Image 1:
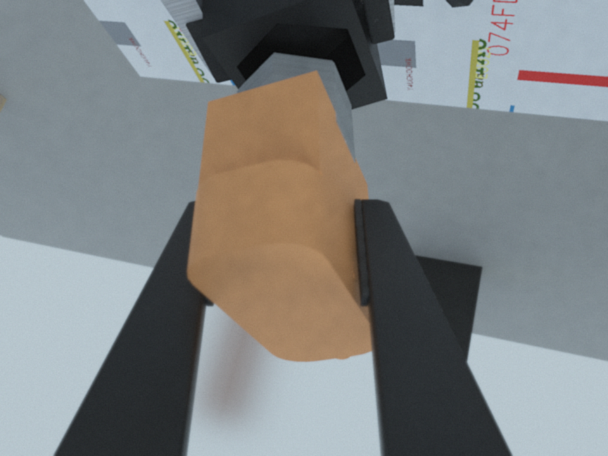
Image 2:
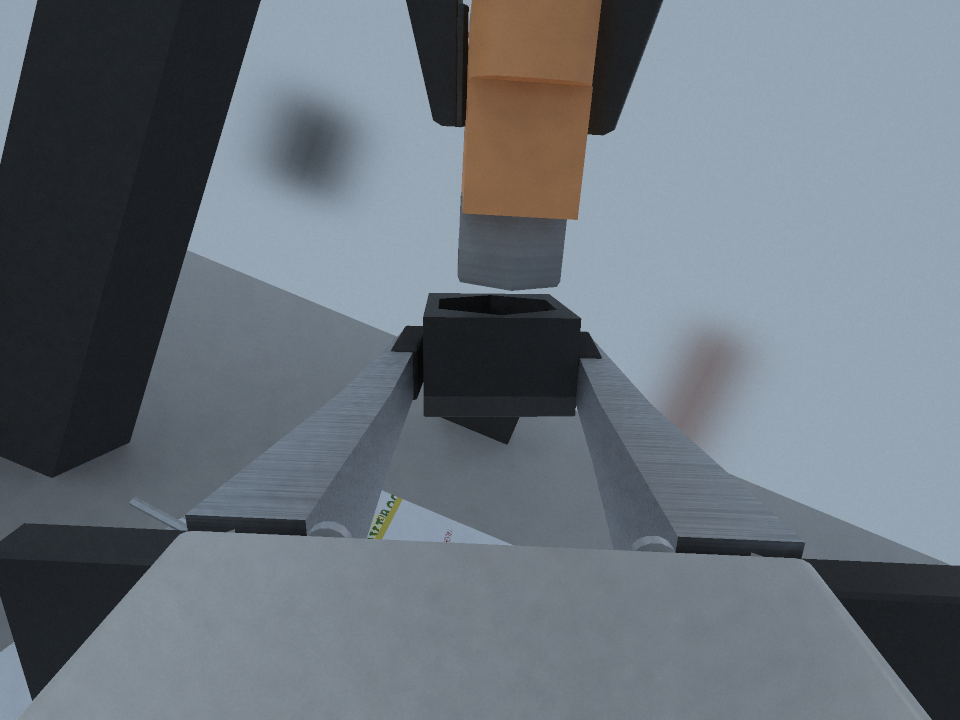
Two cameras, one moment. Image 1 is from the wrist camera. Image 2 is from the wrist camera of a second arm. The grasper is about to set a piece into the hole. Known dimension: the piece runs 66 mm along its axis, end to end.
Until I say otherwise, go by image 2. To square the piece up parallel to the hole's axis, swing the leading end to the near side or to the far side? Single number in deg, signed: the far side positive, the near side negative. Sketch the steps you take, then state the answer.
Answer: If it were straight, the piece would be seen about 84° from end-on
It's seen about 78° from end-on
Its rear end leans 84 - 78 = 6° to the near side, so its leading end points to the far side
Answer: -6
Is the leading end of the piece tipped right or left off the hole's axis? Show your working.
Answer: Leading end at [506, 278]
50 mm back along its center line: [521, 82]
If it were straight, that would be at [512, 85]
The difference has a component of 8.8 px right
At about 3.93 px/mm, that's 8.8 / 3.93 = 2.2 mm
Its rear end leans asin(2.2 / 50) = 3° that way, so its leading end points left
Answer: left
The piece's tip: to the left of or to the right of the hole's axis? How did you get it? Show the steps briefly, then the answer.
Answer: Leading end at [506, 278], hole at [495, 304]
Gap along the axis ≈ 7.1 mm
Pushed straight in, it lands at [505, 303]
Its miss has a component of 10.1 px right
Scale that way ≈ 3.54 px/mm
Offset = 10.1 / 3.54 = 2.9 mm
Answer: right
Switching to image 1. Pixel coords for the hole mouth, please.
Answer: [302, 71]
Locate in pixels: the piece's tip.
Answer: [294, 94]
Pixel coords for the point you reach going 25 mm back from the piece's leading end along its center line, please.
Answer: [295, 164]
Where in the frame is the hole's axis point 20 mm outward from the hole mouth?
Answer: [308, 127]
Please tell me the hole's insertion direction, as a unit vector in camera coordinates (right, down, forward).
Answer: [-0.08, -0.87, 0.48]
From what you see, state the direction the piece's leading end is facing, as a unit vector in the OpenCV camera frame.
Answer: [-0.01, -0.84, 0.55]
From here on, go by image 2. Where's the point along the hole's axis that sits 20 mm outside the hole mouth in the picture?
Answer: [497, 231]
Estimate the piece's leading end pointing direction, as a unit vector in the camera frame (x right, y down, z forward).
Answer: [-0.06, 0.94, 0.33]
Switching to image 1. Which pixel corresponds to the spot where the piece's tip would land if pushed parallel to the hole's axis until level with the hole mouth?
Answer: [293, 74]
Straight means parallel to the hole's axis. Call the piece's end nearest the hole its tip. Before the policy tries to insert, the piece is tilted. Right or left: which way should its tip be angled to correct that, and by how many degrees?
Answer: Left, 4 degrees
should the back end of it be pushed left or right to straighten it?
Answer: right
